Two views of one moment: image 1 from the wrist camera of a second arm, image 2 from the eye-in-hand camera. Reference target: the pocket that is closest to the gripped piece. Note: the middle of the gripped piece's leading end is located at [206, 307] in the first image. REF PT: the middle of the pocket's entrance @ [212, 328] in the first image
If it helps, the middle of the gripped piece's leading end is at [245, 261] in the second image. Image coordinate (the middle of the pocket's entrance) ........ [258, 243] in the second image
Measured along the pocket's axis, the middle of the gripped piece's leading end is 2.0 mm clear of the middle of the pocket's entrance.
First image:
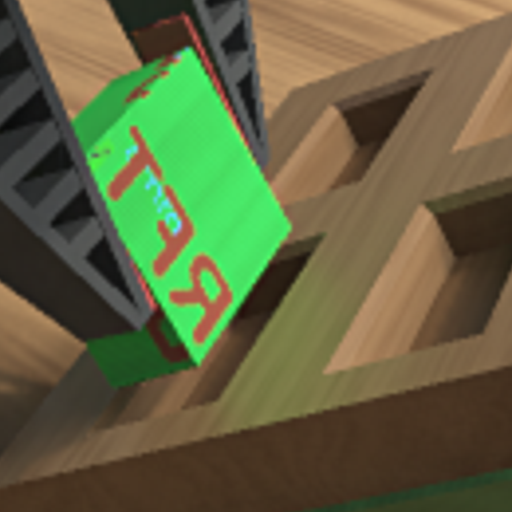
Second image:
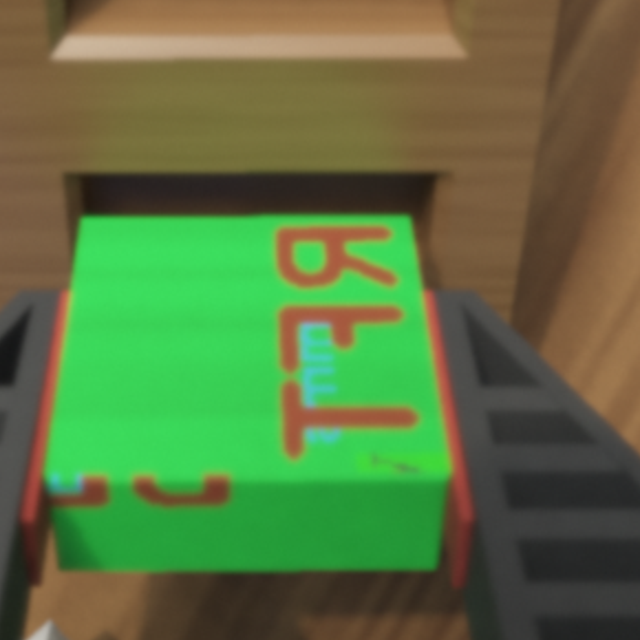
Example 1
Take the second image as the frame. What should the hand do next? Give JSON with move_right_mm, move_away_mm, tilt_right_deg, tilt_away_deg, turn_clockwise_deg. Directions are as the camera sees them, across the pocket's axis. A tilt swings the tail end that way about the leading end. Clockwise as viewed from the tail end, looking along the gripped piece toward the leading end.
{"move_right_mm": 1.1, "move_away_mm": 0.0, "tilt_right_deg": 0, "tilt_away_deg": 0, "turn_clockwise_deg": 0}
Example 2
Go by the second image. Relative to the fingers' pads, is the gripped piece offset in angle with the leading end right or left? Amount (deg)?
left, 0.5°
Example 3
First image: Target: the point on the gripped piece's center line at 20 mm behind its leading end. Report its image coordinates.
[110, 141]
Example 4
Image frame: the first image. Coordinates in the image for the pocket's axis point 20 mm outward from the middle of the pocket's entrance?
[116, 162]
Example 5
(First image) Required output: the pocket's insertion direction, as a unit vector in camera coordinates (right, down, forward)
[0.45, 0.81, 0.39]
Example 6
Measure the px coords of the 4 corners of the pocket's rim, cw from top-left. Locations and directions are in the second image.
[77, 182], [439, 181], [427, 299], [88, 300]
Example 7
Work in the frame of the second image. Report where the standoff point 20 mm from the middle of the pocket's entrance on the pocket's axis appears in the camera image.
[261, 460]
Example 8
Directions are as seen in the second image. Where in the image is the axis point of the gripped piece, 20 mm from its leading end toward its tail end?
[247, 488]
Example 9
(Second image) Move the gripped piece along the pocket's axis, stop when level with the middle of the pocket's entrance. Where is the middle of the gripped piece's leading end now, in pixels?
[245, 243]
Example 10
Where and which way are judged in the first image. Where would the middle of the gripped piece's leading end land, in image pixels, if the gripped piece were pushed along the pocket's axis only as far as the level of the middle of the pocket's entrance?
[215, 322]
